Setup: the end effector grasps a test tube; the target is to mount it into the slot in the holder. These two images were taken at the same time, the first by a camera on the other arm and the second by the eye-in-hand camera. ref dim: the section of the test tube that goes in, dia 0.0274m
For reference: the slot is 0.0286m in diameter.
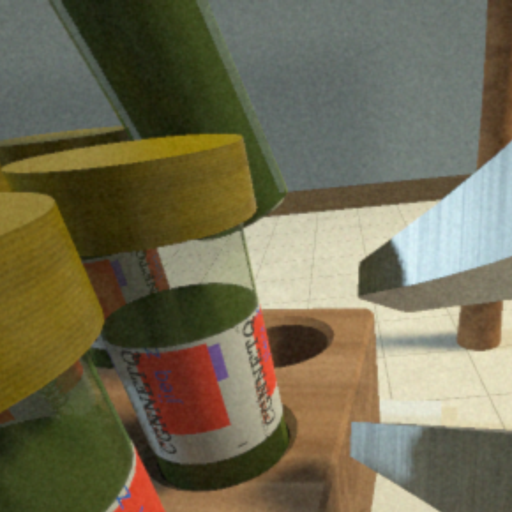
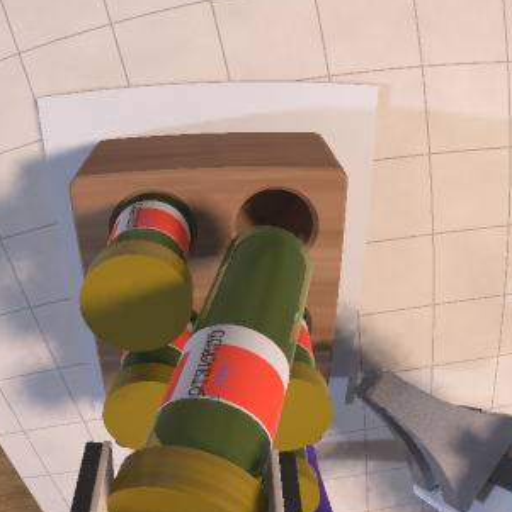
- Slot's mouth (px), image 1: (278, 340)
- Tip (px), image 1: (239, 215)
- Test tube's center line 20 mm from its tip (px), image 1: (195, 129)
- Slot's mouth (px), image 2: (274, 227)
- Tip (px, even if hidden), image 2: (269, 261)
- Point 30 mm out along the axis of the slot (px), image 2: (282, 264)
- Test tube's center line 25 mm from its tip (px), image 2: (253, 310)
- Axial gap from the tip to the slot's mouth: 33 mm
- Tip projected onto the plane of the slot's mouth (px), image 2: (262, 220)
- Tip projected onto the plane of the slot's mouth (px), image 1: (265, 336)

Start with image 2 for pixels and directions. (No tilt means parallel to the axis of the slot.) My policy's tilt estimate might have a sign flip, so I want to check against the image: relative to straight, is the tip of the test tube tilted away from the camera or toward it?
The tip is tilted toward the camera.

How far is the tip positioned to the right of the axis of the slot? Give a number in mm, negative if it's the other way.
-4

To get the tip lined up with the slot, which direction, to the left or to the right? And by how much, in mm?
4 mm right

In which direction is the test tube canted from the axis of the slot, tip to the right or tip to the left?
Right

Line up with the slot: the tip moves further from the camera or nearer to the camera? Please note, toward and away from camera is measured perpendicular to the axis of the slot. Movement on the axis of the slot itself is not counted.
Further

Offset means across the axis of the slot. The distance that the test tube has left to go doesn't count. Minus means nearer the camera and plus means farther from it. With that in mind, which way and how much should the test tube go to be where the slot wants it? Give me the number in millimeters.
+4 mm

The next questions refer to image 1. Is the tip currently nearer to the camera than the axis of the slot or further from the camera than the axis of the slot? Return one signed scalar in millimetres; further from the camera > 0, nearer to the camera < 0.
+4

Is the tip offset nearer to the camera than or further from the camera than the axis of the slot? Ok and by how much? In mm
4 mm further
